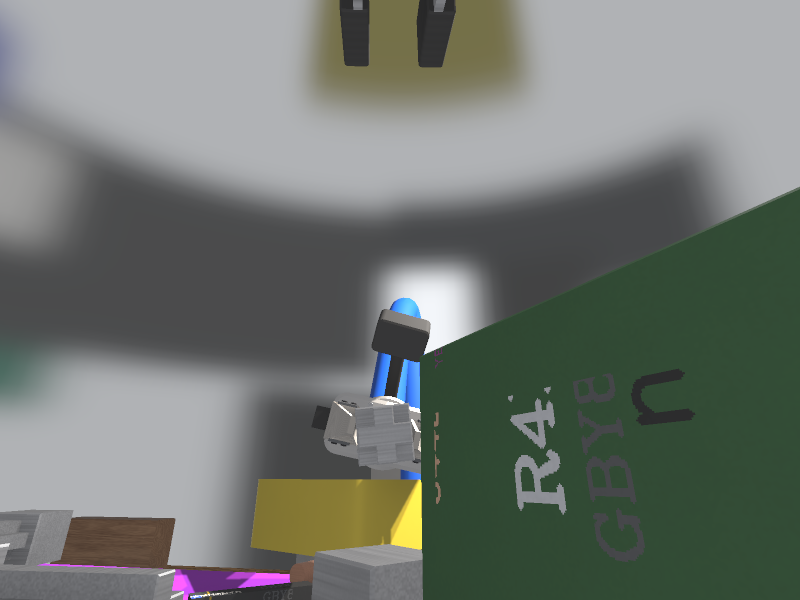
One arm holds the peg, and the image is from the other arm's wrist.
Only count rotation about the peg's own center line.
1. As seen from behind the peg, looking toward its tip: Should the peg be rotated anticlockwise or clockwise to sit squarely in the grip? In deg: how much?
anticlockwise, 18°

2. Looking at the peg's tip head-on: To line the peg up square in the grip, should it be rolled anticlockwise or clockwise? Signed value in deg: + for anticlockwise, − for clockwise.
-18
